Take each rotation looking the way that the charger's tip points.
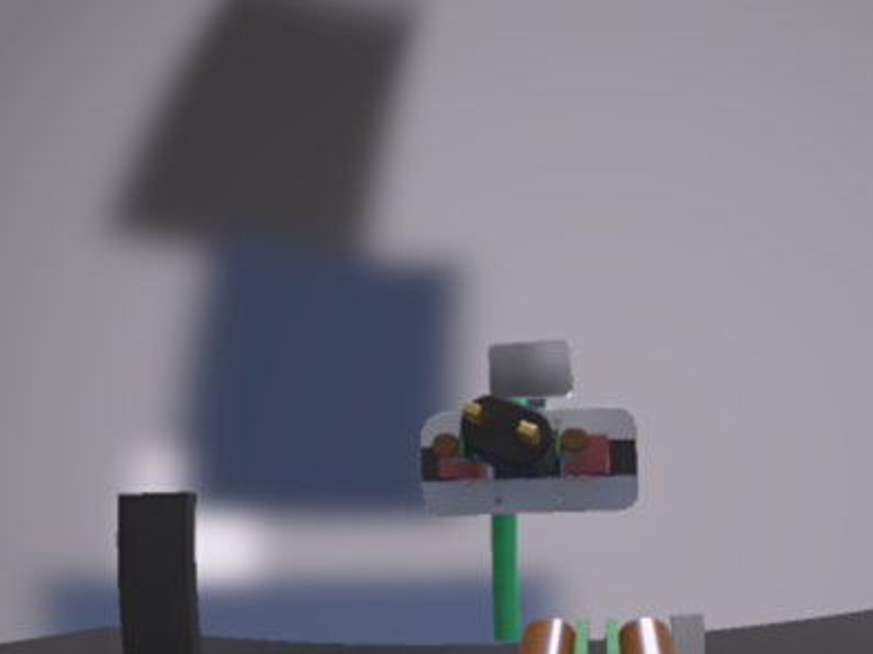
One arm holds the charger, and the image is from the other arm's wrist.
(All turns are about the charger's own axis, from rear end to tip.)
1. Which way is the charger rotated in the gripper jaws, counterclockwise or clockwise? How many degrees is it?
23° counterclockwise
